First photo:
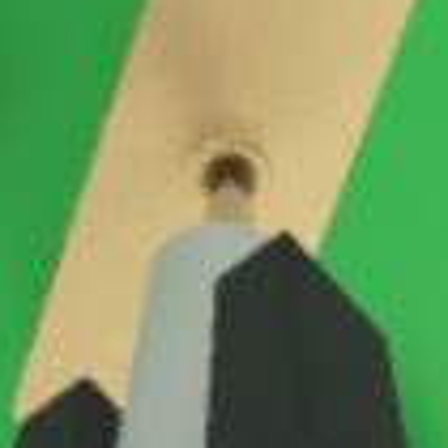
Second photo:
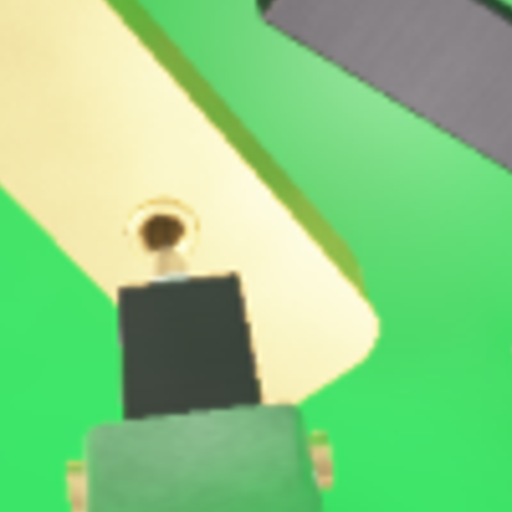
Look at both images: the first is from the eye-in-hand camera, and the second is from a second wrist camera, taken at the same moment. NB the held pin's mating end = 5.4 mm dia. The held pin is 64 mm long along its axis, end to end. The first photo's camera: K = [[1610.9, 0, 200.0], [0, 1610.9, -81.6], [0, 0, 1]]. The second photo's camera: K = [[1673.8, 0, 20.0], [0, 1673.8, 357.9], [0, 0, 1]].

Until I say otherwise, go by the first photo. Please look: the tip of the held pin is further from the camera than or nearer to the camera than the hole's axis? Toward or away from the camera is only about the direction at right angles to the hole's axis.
Nearer

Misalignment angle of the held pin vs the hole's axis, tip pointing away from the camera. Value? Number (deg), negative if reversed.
-1

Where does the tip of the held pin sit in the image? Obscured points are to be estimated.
[231, 179]

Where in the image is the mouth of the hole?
[228, 181]

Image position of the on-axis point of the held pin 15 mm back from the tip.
[224, 251]

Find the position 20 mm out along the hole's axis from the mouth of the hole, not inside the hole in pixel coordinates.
[222, 277]

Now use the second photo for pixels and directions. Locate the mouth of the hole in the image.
[163, 235]

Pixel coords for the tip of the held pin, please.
[167, 244]

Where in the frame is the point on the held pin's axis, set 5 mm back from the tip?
[169, 262]

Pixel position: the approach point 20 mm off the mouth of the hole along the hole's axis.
[171, 313]

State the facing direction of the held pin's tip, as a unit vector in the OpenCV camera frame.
[0.03, -0.52, 0.85]

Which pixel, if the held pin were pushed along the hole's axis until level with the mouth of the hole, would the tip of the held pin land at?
[166, 240]

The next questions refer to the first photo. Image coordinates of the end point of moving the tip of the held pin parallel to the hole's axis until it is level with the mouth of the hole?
[231, 174]

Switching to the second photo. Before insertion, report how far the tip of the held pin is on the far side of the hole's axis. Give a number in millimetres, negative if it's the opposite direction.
0.8

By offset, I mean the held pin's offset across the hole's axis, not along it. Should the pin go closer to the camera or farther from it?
Closer
